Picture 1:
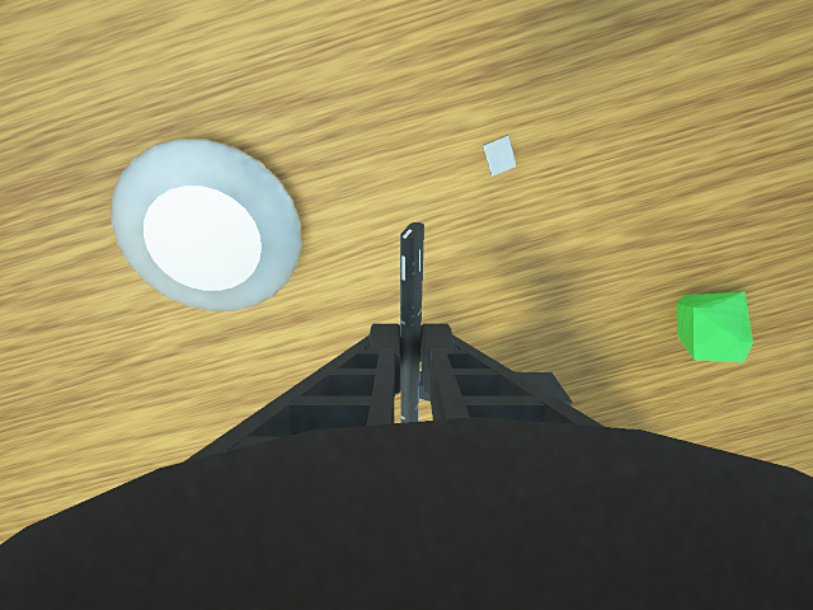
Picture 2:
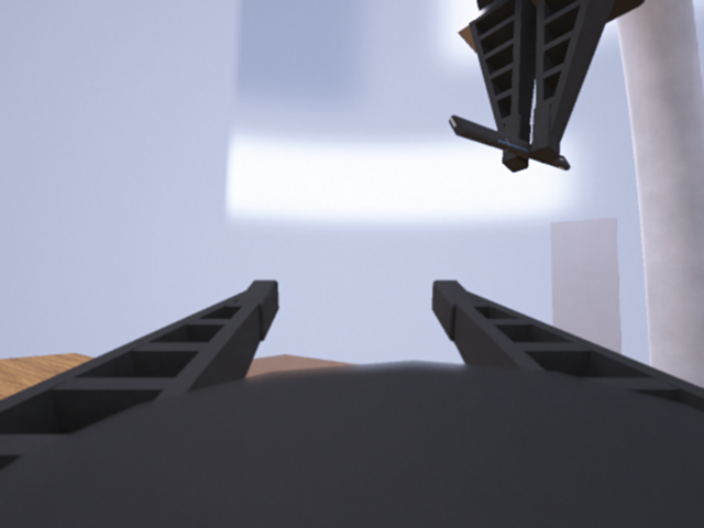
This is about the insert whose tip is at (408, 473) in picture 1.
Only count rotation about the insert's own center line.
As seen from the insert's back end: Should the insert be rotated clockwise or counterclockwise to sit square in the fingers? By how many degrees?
22 deg counterclockwise

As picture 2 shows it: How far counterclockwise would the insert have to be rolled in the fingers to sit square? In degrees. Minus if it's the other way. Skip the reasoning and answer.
-22

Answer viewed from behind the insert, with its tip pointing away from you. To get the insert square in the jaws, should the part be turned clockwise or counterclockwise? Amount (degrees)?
22 deg counterclockwise

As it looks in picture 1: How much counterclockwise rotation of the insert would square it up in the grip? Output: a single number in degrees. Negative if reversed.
22
